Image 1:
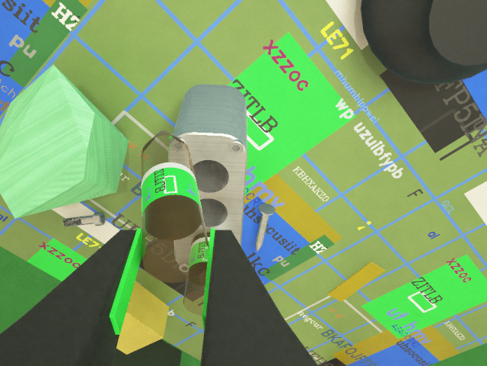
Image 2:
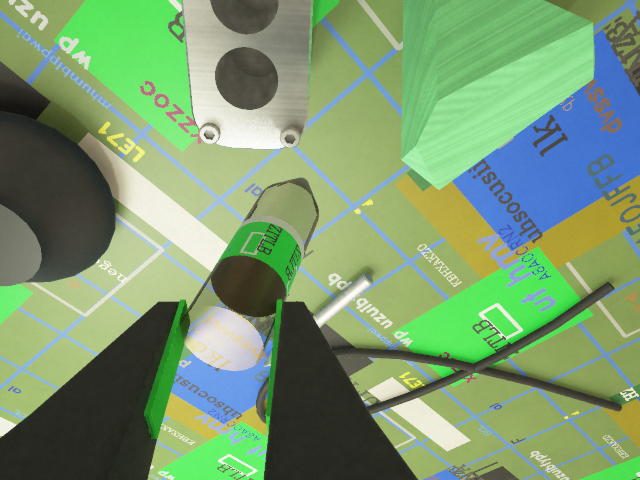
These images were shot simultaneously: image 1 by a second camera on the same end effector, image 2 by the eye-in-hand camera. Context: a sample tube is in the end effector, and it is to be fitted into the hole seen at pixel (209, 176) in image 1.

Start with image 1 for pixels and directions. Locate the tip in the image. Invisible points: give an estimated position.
[163, 135]
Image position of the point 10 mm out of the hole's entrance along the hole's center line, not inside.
[207, 189]
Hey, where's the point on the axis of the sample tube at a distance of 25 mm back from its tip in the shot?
[167, 169]
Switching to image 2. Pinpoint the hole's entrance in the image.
[246, 79]
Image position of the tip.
[301, 183]
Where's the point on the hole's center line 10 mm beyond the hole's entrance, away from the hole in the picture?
[242, 91]
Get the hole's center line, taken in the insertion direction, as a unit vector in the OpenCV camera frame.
[0.00, -0.58, 0.81]
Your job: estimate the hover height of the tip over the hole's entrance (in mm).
11.9
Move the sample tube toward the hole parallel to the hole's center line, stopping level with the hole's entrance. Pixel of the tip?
[302, 166]
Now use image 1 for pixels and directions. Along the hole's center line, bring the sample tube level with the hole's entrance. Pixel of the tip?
[168, 121]
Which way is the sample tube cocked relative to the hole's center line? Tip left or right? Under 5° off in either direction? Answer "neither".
Left
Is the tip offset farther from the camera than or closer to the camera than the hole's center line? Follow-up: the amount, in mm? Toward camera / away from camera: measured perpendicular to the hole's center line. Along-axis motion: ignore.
23.8 mm closer
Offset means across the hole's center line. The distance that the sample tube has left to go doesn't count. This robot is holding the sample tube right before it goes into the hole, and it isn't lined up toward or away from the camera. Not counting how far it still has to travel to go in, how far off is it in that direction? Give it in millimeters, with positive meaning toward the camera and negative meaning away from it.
+23.8 mm
